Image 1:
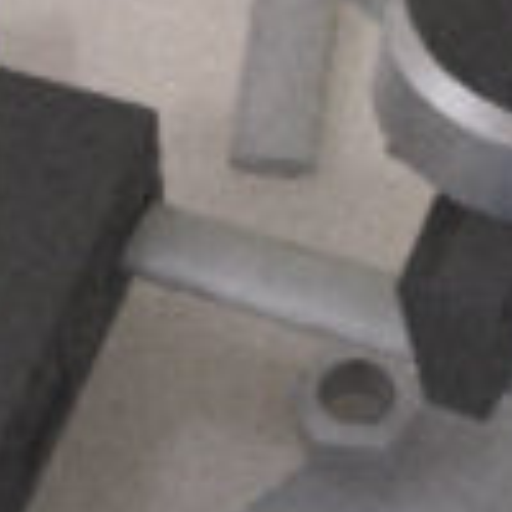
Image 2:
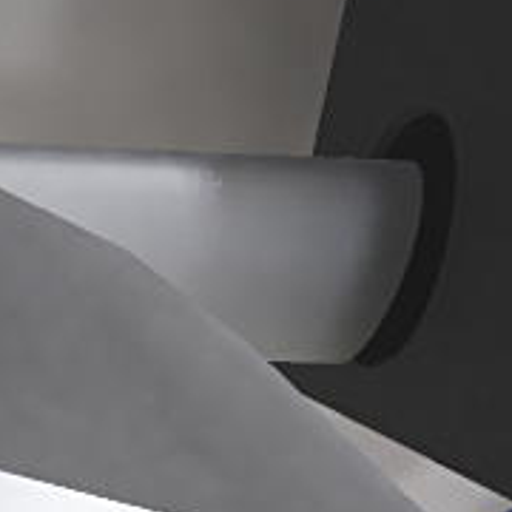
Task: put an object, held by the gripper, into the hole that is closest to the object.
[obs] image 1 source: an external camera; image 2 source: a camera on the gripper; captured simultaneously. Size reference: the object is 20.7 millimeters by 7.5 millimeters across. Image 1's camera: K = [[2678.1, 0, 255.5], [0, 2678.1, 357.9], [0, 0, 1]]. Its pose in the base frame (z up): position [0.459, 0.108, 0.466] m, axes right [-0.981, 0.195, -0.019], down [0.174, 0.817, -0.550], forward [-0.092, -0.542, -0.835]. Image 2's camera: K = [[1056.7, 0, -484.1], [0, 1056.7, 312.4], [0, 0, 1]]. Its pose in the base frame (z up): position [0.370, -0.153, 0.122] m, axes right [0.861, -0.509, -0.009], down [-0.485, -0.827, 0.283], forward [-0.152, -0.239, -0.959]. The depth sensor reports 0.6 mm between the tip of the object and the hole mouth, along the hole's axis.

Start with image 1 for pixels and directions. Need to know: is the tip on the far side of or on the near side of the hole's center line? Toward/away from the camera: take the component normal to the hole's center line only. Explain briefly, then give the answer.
Image 1: tip at (138, 236), hole at (131, 243)
Image 2: tip at (371, 265), hole at (392, 240)
Let g be the gap along the axis, d the offset away from image 1's camera, and s the offset downward in image 1
s ≈ -1.7 mm
In image 1 it looks 1.1 mm out along the axis: 0.97 g + 0.26 d = 1.1
In image 2 it looks 1.4 mm out along the axis: 0.78 g + 0.59 d + 0.23 s = 1.4
Solving: g = 0.5 mm, d = 2.4 mm
Answer: Far side
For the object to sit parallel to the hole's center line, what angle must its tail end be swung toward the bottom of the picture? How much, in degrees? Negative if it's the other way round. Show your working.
Tip at (138, 236)
50 mm back along its center line: (367, 306)
If it were straight, that would be at (370, 301)
The difference has a component of 5.7 px toward the bottom of the picture
At about 4.98 px/mm, that's 5.7 / 4.98 = 1.1 mm
Its tail end leans asin(1.1 / 50) = 1° that way, so its tip points toward the top of the picture
Answer: -1
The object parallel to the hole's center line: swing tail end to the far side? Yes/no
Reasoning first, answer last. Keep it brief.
If it were straight, the object would be seen about 75° from end-on
It's seen about 73° from end-on
Its tail end leans 75 - 73 = 2° to the near side, so its tip points to the far side
Answer: Yes
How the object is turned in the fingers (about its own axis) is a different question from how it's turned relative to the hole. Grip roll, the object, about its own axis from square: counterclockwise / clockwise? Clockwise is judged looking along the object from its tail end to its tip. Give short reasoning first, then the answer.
Across its tip, its midline runs from (118, 269) to (158, 203)
Square in the fingers, that would run from (118, 266) to (158, 206)
So it's rolled about 5° counterclockwise
Answer: Counterclockwise
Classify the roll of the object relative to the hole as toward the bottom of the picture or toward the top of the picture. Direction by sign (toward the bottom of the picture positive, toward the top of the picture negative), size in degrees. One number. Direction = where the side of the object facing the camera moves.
-7
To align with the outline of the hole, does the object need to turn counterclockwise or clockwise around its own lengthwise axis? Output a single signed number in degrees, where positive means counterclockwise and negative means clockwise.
7
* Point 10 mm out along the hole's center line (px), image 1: (176, 256)
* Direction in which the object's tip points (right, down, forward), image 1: [-0.93, -0.29, 0.23]
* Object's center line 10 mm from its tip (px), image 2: (269, 261)
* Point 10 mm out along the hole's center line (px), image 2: (286, 239)
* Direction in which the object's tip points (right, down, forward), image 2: [1.00, 0.04, 0.02]
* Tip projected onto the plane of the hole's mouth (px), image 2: (377, 265)
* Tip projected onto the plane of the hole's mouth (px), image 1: (136, 235)
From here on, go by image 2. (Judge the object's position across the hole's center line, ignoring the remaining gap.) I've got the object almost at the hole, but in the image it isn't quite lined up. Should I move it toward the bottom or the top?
top
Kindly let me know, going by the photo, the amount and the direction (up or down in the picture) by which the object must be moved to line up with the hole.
Up, 2.4 mm
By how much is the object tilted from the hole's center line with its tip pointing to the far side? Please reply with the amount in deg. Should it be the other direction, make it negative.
1
